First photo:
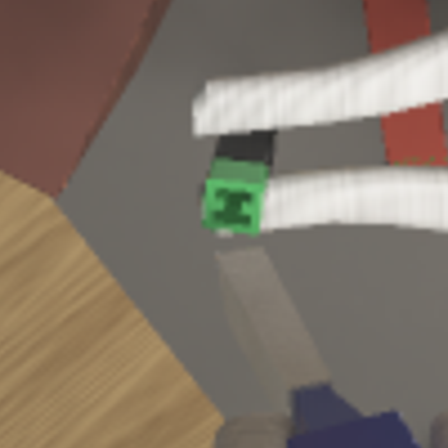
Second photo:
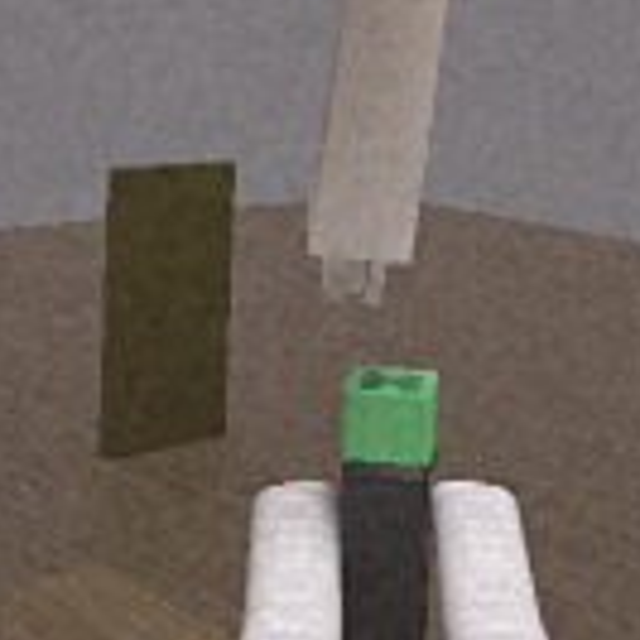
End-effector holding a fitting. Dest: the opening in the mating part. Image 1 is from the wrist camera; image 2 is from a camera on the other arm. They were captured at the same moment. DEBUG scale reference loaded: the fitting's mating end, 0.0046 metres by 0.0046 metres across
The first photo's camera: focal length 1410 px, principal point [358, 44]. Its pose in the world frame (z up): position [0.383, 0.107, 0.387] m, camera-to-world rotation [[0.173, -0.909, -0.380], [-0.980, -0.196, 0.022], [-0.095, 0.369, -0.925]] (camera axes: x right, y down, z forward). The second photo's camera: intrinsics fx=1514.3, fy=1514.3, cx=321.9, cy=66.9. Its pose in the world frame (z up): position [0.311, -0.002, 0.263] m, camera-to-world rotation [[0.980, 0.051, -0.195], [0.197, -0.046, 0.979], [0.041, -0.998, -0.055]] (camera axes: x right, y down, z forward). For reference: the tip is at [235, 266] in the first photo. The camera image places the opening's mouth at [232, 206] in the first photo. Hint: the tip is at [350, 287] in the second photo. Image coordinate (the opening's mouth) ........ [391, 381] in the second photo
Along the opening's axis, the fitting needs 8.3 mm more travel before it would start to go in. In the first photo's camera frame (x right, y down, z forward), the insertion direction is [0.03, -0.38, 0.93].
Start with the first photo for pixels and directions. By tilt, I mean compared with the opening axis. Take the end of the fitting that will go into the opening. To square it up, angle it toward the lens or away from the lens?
Toward the lens
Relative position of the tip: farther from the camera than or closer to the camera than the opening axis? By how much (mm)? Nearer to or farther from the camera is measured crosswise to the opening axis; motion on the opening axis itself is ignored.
farther, 3.4 mm
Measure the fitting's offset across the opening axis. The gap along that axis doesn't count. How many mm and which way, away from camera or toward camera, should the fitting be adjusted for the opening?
3.4 mm toward the camera.
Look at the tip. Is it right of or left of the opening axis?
right
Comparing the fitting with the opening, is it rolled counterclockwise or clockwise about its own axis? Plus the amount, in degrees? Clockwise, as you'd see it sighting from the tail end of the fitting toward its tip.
Unclear from this view: probably between 1 degree counterclockwise and 31 degrees counterclockwise. I'd look again from closer, or from another side.
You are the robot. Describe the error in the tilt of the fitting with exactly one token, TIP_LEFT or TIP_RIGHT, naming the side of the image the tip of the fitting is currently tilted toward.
TIP_LEFT
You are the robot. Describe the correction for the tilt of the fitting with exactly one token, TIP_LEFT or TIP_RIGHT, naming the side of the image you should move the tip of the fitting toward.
TIP_RIGHT
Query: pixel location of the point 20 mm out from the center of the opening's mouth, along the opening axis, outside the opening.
[212, 291]
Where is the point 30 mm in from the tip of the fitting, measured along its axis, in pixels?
[299, 387]
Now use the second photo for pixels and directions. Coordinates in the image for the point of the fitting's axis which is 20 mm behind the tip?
[382, 72]
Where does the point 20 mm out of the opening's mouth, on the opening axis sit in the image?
[400, 146]
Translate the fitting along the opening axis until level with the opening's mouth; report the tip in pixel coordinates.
[347, 384]
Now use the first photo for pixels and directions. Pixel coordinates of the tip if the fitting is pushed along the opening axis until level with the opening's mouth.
[242, 232]
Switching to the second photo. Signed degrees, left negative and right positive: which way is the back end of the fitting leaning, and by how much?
+6°
